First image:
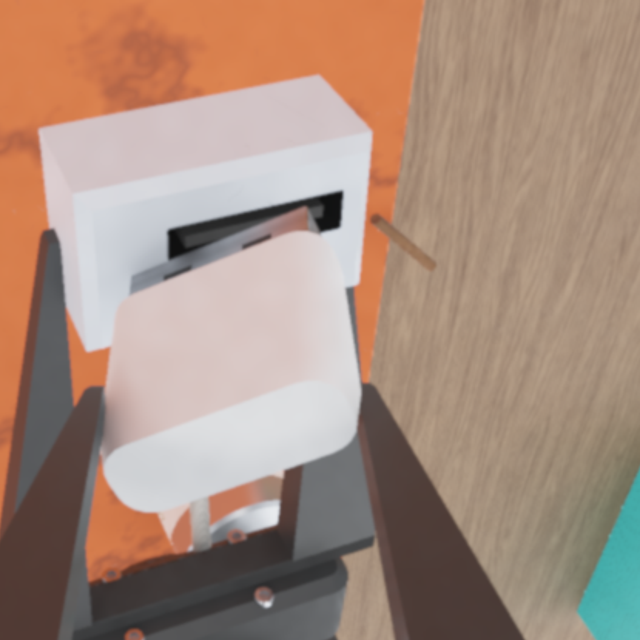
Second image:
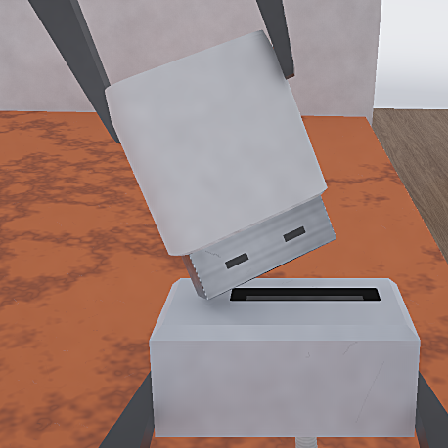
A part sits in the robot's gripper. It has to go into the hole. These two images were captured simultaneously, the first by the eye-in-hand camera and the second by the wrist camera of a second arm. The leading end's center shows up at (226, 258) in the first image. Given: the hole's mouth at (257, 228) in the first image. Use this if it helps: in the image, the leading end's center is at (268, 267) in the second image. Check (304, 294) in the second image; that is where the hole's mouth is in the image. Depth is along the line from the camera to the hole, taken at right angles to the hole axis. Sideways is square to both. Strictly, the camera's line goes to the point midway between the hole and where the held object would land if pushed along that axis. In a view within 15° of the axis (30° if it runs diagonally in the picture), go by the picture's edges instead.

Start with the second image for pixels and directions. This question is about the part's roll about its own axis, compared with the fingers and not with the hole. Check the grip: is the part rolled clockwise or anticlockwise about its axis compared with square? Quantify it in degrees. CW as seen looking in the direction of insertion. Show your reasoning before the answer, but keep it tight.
Across its leading end, its midline runs from (203, 298) to (329, 238)
Square in the fingers, that would run from (200, 292) to (337, 242)
So it's rolled about 24° anticlockwise
Answer: anticlockwise, 24°
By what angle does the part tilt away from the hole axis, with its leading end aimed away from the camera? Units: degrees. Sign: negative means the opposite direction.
-5
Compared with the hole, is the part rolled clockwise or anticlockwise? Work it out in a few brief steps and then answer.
Across its leading end, its midline runs from (203, 298) to (329, 238)
Matched to the hole, that would run from (200, 292) to (337, 242)
So it's rolled about 24° anticlockwise
Answer: anticlockwise
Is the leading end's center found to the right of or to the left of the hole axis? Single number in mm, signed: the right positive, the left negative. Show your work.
Leading end at (268, 267), hole at (304, 294)
Gap along the axis ≈ 6.0 mm
Pushed straight in, it lands at (268, 294)
Its miss has a component of 36.4 px to the left
Scale that way ≈ 4.61 px/mm
Offset = 36.4 / 4.61 = 7.9 mm
Answer: -7.9
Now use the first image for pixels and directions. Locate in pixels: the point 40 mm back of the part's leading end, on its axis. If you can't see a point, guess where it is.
(228, 419)
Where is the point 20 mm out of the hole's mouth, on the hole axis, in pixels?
(306, 298)
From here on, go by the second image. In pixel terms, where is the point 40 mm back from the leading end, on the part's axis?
(196, 88)
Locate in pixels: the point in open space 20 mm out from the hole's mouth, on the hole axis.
(305, 204)
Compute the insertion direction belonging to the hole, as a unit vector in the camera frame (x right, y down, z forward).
[0.00, 0.95, 0.33]
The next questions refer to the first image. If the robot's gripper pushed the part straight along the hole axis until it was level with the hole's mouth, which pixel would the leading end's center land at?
(213, 238)
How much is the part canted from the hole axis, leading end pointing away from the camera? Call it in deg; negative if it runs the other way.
+14
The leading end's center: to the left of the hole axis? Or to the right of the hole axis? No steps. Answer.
left
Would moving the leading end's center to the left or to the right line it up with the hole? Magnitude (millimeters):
right, 7.0 mm
